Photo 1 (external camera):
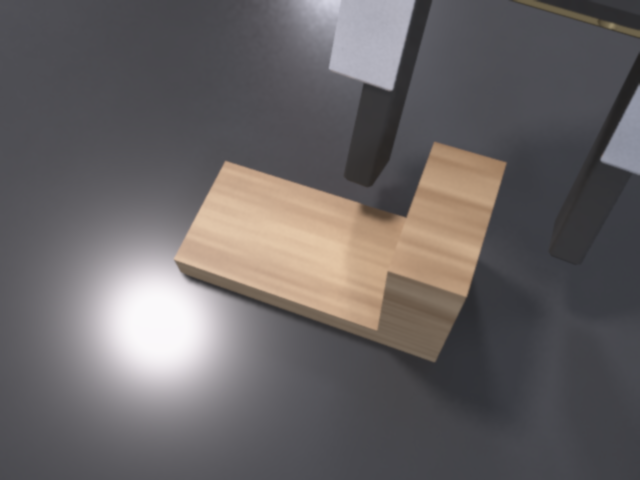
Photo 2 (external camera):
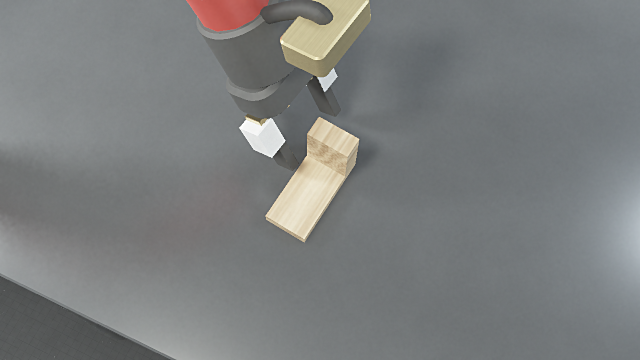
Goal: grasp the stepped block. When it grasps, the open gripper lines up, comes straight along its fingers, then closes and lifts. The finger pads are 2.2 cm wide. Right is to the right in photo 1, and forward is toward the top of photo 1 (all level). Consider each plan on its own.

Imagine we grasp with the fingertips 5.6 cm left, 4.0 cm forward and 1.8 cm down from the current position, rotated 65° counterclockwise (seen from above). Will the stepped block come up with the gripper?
No

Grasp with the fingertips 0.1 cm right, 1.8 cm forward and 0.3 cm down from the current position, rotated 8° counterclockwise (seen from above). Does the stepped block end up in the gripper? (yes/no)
no

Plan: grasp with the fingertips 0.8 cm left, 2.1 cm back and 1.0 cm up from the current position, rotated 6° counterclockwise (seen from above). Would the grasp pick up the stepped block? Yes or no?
Yes
